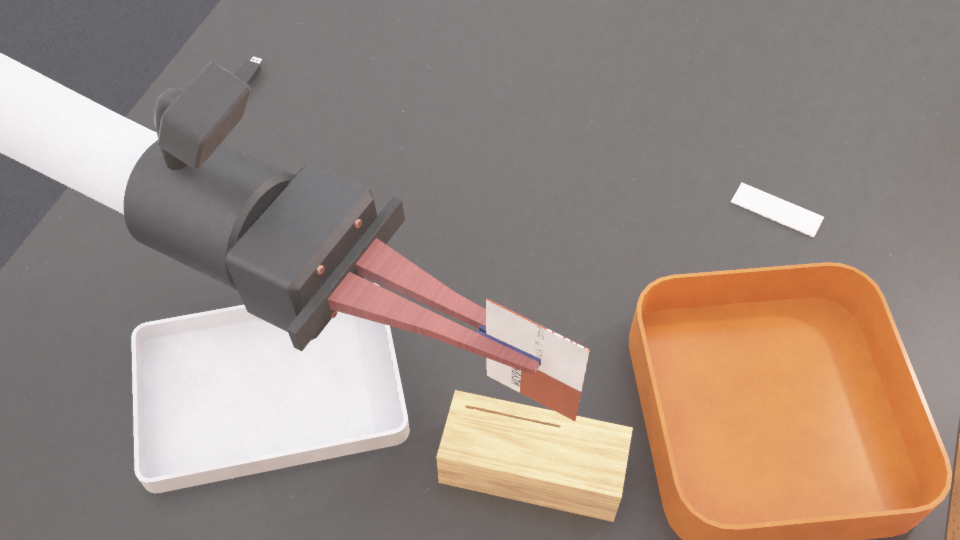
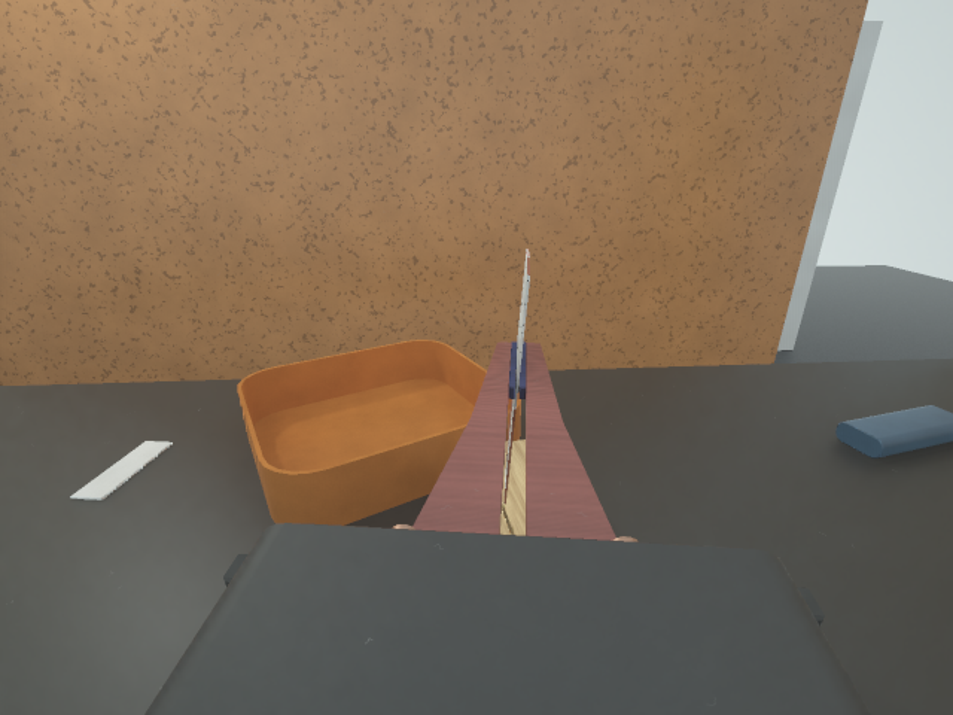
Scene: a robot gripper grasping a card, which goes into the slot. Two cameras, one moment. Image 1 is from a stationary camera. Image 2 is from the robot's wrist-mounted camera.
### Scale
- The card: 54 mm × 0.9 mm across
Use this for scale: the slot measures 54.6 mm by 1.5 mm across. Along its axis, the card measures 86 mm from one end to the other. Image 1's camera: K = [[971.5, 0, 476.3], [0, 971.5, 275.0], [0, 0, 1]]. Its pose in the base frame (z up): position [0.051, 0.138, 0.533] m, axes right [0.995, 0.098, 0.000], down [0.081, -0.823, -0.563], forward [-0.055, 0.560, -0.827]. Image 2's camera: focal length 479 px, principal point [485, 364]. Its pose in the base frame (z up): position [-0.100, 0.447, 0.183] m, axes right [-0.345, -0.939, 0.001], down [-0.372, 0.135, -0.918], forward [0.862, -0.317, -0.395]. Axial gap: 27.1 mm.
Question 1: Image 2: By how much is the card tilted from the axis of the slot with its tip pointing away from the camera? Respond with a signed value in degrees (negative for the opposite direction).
-1
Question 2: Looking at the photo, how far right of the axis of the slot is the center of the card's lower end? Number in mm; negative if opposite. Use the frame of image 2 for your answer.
-2.3
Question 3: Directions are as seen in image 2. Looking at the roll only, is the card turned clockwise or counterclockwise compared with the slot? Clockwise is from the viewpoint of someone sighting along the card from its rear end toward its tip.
Clockwise
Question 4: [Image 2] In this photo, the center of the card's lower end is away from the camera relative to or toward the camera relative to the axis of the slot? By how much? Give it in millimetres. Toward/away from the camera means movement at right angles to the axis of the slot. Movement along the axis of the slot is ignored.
Away, 8.8 mm
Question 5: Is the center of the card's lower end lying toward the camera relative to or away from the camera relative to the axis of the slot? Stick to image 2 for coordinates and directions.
Away
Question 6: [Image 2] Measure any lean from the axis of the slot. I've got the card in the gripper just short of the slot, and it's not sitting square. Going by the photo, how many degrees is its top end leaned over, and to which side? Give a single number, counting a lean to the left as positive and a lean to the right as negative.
-4°
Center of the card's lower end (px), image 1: [530, 397]
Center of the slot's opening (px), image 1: [512, 416]
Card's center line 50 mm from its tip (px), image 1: [534, 357]
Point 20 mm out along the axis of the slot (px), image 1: [513, 399]
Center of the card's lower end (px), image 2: [507, 463]
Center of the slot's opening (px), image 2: [510, 528]
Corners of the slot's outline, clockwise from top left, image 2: [494, 490], [497, 490], [531, 576], [527, 576]
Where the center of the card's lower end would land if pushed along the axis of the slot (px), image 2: [505, 514]
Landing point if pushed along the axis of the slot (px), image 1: [528, 419]
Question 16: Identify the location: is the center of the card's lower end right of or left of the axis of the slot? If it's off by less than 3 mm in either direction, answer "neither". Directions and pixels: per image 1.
Right
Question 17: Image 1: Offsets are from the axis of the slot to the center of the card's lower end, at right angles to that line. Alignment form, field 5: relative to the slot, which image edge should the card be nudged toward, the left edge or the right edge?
Left edge
